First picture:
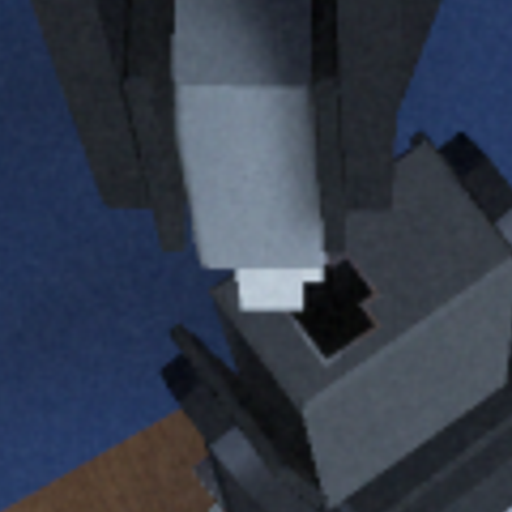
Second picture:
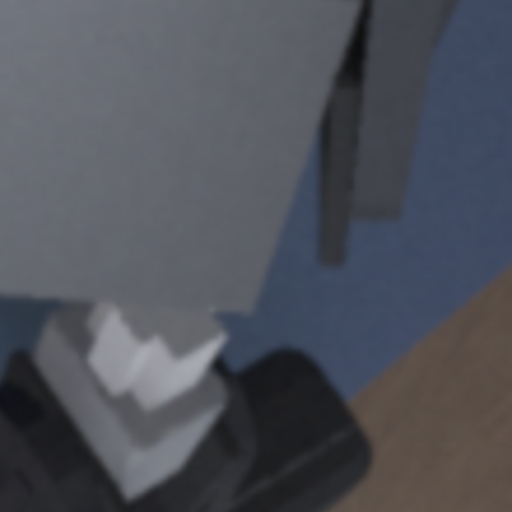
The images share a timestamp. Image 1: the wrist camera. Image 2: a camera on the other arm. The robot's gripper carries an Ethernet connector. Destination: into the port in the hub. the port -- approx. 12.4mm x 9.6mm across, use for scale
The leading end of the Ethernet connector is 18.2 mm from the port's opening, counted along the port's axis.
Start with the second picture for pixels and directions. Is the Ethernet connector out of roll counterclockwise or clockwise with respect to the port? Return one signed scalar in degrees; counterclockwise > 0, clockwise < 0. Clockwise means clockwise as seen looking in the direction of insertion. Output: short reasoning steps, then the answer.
Across its leading end, its midline runs from (138, 255) to (201, 348)
Matched to the port, that would run from (171, 248) to (168, 355)
So it's rolled about 37° clockwise
Answer: -37

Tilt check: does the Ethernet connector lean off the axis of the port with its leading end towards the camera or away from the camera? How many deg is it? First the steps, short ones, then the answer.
Leading end at (170, 301)
30 mm back along its center line: (115, 402)
If it were straight, that would be at (138, 421)
The difference has a component of 12.3 px away from the camera
At about 7.81 px/mm, that's 12.3 / 7.81 = 1.6 mm
Its rear end leans asin(1.6 / 30) = 3° that way, so its leading end points towards the camera
Answer: Towards, 3 degrees

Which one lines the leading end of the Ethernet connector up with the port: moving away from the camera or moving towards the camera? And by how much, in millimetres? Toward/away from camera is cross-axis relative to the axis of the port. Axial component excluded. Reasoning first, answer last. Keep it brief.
The second picture: leading end at (170, 301), port at (146, 213)
The first picture: leading end at (273, 261), port at (321, 303)
Let g be the gap along the axis, d the offset away from the second picture's camera, and s the offset to the right in the second picture
s ≈ 4.2 mm
In the second picture it looks 7.9 mm out along the axis: 0.51 g - 0.86 d + 0.02 s = 7.9
In the first picture it looks 5.3 mm out along the axis: 0.36 g + 0.75 d - 0.56 s = 5.3
Solving: g = 18.0 mm, d = 1.6 mm
Answer: Towards, 1.6 mm

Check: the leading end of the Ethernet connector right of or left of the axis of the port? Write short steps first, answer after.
Leading end at (170, 301), port at (146, 213)
Gap along the axis ≈ 18.2 mm
Pushed straight in, it lands at (193, 210)
Its miss has a component of 45.7 px right
Scale that way ≈ 10.78 px/mm
Offset = 45.7 / 10.78 = 4.2 mm
Answer: Right
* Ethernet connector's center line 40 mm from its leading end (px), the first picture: (248, 39)
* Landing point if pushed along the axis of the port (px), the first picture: (287, 319)

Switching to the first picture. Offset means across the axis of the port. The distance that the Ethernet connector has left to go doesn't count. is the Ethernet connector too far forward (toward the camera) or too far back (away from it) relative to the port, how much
too far forward, 1.1 mm

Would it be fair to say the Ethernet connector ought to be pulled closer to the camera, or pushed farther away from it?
pushed
